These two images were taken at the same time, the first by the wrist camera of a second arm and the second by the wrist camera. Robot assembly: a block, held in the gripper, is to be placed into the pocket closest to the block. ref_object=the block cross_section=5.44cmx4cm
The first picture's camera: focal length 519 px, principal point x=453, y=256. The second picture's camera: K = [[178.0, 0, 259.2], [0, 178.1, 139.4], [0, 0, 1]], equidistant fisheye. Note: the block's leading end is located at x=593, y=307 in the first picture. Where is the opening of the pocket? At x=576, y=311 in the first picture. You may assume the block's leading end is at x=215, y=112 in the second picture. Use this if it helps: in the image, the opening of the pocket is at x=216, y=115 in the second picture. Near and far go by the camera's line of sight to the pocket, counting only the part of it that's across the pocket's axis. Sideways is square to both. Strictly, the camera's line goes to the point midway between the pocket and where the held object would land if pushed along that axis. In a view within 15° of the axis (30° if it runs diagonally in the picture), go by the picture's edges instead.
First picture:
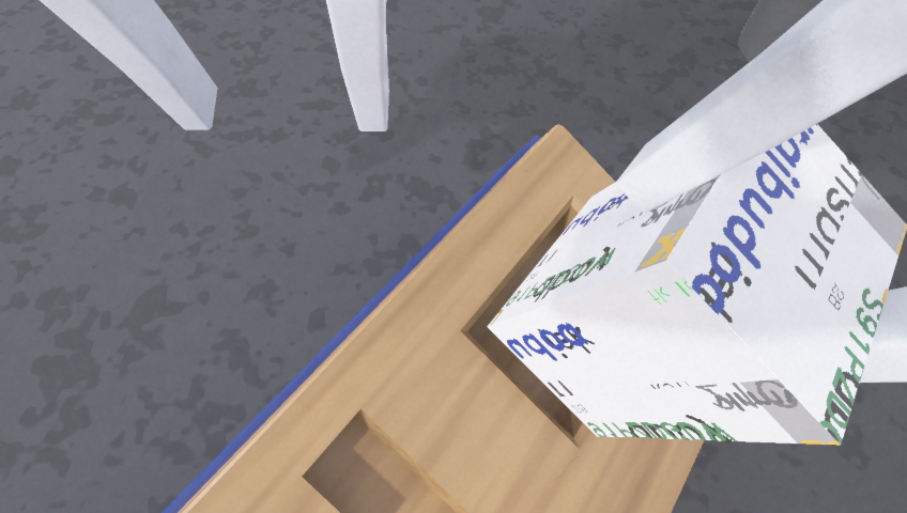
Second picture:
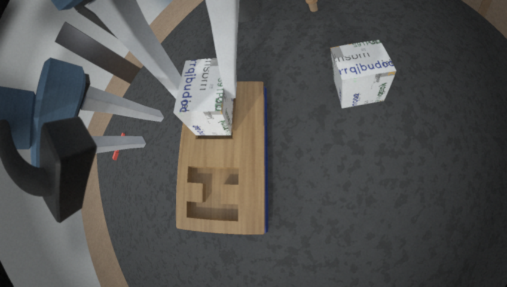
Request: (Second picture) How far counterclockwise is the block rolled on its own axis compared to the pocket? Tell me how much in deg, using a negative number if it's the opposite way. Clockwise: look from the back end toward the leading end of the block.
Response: 0
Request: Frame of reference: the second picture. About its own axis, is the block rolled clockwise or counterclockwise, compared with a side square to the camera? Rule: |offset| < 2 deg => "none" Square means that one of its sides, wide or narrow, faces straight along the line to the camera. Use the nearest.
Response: clockwise
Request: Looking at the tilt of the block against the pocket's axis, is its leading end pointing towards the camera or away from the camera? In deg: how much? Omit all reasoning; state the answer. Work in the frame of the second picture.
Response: 0 deg
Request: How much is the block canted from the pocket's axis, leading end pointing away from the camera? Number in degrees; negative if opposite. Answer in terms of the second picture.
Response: 0
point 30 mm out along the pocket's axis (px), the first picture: x=650, y=288
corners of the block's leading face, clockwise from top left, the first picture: x=591, y=197, x=680, y=291, x=596, y=436, x=487, y=326
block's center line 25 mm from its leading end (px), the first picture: x=659, y=286
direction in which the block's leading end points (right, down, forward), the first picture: [-0.38, 0.28, 0.88]
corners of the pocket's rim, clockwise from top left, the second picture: x=202, y=95, x=234, y=94, x=232, y=137, x=197, y=137
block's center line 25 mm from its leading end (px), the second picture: x=210, y=101
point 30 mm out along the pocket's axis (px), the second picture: x=210, y=103
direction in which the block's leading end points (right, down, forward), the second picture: [-0.02, 0.28, 0.96]
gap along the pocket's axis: 7.6 mm
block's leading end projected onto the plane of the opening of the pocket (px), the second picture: x=216, y=115
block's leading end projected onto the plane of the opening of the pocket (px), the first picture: x=577, y=312
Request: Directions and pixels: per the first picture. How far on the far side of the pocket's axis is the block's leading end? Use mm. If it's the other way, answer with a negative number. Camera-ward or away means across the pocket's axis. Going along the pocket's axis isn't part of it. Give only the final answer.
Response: 0.2
